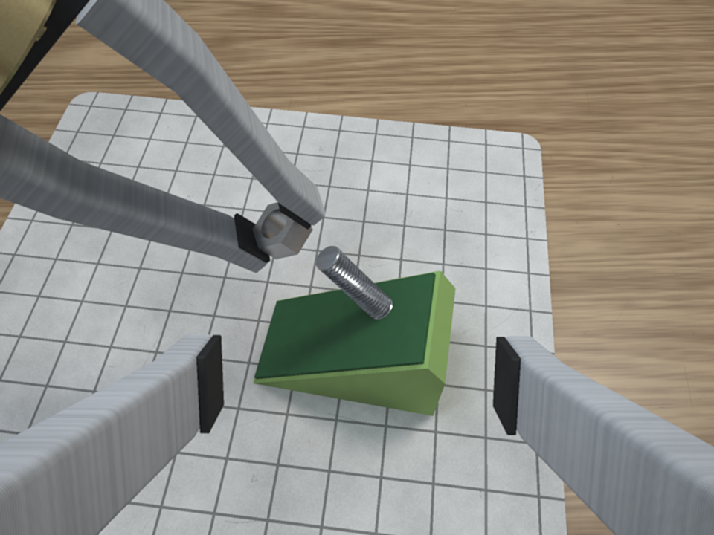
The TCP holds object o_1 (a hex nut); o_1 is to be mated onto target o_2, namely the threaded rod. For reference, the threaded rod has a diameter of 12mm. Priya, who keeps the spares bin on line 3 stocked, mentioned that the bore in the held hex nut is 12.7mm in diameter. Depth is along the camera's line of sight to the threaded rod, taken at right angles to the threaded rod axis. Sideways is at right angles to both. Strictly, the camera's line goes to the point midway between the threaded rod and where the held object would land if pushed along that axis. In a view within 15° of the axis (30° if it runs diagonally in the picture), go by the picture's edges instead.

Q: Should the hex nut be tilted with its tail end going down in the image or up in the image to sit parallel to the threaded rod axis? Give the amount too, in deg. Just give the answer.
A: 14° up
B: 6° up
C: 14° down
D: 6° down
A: B
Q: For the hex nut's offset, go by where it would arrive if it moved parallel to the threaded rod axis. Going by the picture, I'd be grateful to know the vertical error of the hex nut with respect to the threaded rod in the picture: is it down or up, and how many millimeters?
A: Down, 3.3 mm
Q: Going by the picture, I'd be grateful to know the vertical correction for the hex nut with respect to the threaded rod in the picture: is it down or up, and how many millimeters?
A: Up, 3.3 mm
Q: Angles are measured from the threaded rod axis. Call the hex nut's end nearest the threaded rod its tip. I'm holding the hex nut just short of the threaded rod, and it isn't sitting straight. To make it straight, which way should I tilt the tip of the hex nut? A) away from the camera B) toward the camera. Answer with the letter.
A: B
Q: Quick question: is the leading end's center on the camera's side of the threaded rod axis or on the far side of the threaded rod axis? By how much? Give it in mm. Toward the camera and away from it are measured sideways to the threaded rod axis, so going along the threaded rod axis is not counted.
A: far side, 4.6 mm
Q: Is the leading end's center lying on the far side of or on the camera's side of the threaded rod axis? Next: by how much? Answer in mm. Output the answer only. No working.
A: far side, 4.6 mm
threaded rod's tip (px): (326, 257)
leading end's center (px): (291, 235)
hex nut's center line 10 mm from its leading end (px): (274, 223)
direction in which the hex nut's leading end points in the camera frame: [0.55, 0.42, 0.72]
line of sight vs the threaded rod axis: 52°
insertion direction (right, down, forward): [0.54, 0.54, 0.65]
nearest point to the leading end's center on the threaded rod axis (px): (302, 233)
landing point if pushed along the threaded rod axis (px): (316, 258)
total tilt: 8°
